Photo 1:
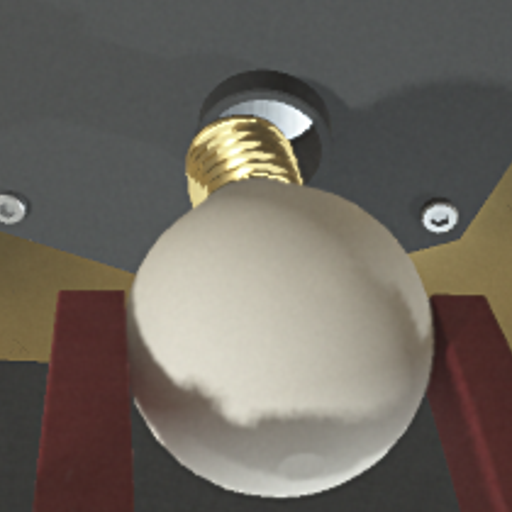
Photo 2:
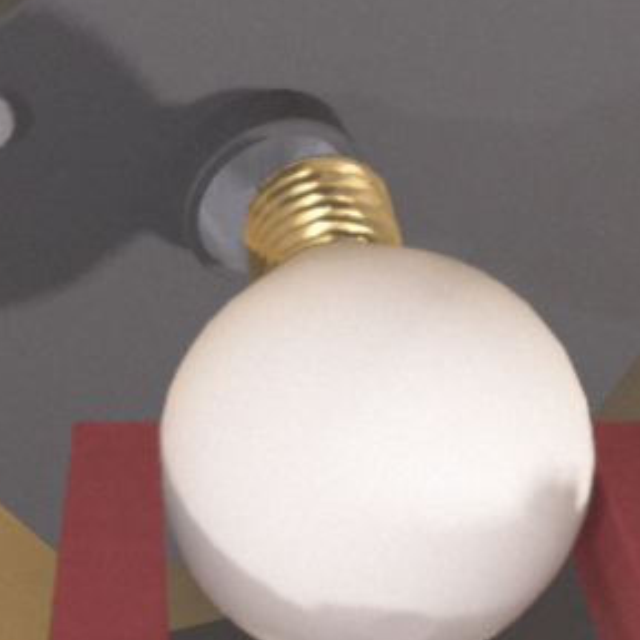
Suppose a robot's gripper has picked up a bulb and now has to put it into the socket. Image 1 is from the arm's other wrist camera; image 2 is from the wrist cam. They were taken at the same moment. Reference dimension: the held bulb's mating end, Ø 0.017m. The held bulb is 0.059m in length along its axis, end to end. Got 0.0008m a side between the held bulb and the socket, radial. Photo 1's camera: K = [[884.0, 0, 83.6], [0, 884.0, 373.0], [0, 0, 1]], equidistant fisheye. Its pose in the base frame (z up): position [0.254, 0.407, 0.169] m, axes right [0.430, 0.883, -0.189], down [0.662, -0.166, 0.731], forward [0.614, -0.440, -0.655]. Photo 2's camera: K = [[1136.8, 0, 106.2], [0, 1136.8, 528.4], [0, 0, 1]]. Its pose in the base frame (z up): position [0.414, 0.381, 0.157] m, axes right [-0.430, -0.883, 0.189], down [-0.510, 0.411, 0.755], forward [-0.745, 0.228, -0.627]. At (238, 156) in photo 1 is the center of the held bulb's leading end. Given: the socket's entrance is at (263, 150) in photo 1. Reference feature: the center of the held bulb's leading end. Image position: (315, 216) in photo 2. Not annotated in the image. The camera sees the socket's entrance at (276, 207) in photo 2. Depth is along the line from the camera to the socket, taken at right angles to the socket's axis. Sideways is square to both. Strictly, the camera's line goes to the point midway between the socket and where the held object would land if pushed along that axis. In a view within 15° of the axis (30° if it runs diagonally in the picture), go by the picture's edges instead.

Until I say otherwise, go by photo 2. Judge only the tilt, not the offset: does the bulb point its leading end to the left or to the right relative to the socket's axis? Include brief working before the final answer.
Leading end at (315, 216)
50 mm back along its center line: (384, 548)
If it were straight, that would be at (488, 547)
The difference has a component of 92.6 px to the left
At about 11.82 px/mm, that's 92.6 / 11.82 = 7.8 mm
Its tail end leans asin(7.8 / 50) = 9° that way, so its leading end points to the right
Final answer: Right

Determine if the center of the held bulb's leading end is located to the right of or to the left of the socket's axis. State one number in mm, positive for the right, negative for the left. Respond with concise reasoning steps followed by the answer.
Leading end at (315, 216), socket at (276, 207)
Gap along the axis ≈ 2.5 mm
Pushed straight in, it lands at (308, 203)
Its miss has a component of 31.1 px to the right
Scale that way ≈ 8.9 px/mm
Offset = 31.1 / 8.9 = 3.5 mm
Final answer: 3.5

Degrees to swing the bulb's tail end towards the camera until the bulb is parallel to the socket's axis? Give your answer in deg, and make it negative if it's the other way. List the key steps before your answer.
If it were straight, the bulb would be seen about 41° from end-on
It's seen about 35° from end-on
Its tail end leans 41 - 35 = 6° nearer to the camera, so its leading end points further from the camera
Final answer: -6
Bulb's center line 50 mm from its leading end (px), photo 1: (290, 407)
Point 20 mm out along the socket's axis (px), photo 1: (258, 227)
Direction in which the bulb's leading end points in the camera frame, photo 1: [0.00, -0.76, 0.65]
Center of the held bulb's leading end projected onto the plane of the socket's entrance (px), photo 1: (239, 147)
